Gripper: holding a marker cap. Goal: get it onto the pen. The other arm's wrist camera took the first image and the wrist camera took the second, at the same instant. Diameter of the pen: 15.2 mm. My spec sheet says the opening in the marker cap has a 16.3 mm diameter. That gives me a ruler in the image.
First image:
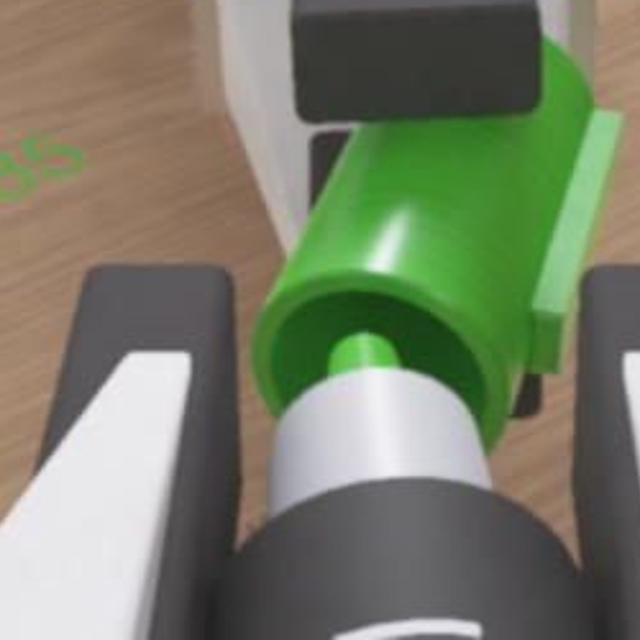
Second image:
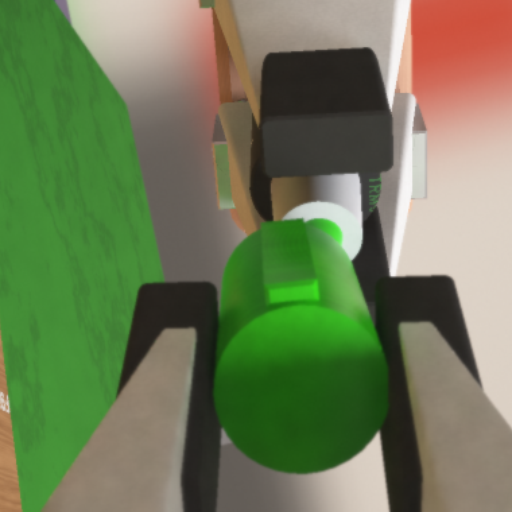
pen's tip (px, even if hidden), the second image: (321, 276)
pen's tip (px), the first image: (362, 361)
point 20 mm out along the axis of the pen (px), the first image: (344, 204)
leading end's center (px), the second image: (288, 287)
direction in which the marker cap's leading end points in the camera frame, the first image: [-0.25, 0.43, -0.87]
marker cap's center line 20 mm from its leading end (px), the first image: (442, 222)
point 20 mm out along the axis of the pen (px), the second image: (327, 368)

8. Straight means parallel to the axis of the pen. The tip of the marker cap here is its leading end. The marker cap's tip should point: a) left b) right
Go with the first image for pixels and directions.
b

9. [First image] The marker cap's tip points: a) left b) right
a

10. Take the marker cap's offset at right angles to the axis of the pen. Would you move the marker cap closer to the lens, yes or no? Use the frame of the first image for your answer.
Yes

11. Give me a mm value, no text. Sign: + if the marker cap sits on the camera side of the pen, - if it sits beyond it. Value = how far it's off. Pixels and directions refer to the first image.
-4.9
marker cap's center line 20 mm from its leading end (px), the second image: (295, 335)

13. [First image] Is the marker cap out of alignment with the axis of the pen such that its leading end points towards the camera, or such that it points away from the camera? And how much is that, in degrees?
1 degree away

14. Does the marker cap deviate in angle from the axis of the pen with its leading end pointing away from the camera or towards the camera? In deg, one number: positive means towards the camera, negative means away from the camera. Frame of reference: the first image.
-1
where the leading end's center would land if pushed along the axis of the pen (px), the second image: (288, 271)
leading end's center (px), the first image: (377, 382)
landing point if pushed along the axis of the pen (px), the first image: (381, 416)
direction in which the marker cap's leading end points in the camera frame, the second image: [-0.03, -0.14, 0.99]

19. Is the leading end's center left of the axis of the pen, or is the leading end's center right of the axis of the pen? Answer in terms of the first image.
right
